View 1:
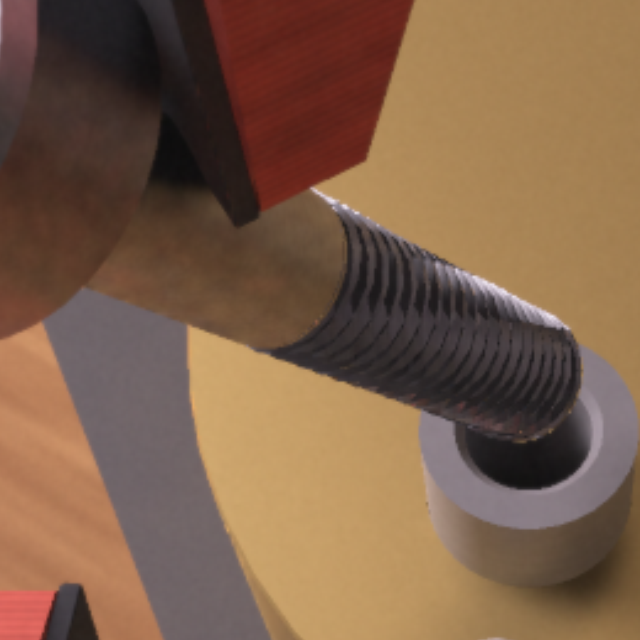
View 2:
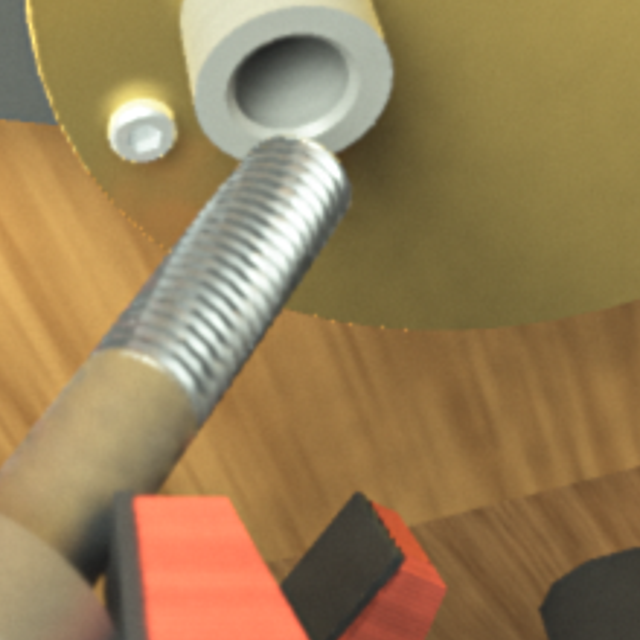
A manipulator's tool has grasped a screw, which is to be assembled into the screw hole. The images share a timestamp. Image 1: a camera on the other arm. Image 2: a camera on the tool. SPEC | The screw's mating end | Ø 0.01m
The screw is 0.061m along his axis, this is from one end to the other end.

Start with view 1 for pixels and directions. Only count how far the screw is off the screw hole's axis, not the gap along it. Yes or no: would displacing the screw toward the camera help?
No

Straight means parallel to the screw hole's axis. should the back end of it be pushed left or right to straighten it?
right

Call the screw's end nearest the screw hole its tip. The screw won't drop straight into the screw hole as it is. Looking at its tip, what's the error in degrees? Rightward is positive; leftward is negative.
+27°

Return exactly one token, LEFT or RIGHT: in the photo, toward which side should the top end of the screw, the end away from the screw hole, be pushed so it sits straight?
RIGHT

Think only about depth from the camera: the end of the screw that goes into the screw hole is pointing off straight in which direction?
Away from the camera
